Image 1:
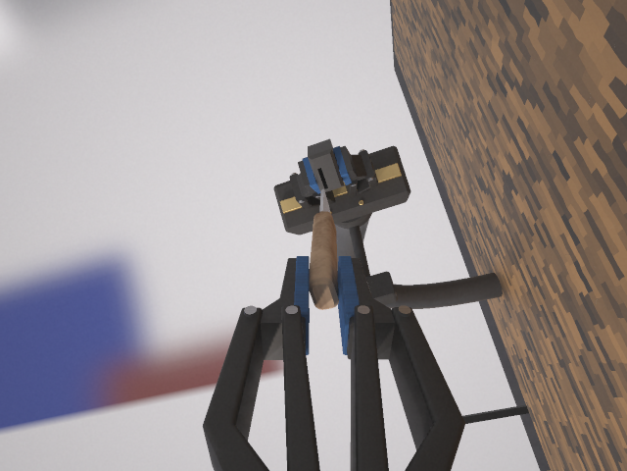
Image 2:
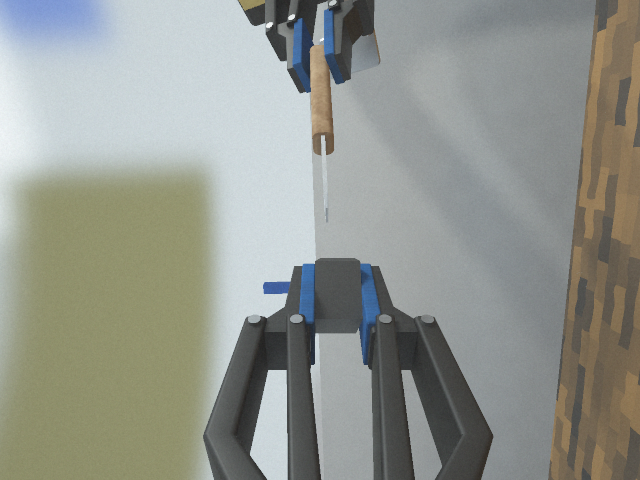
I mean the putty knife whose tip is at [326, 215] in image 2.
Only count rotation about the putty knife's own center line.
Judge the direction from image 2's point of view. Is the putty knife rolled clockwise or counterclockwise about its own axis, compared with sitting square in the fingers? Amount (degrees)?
17 degrees clockwise
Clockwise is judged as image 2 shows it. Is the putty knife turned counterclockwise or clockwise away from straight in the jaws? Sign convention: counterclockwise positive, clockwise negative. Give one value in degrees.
-17
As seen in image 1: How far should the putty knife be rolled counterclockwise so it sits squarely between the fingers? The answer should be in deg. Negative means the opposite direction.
-17
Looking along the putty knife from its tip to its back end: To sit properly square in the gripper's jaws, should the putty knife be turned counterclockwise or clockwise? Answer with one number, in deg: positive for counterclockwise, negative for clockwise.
17
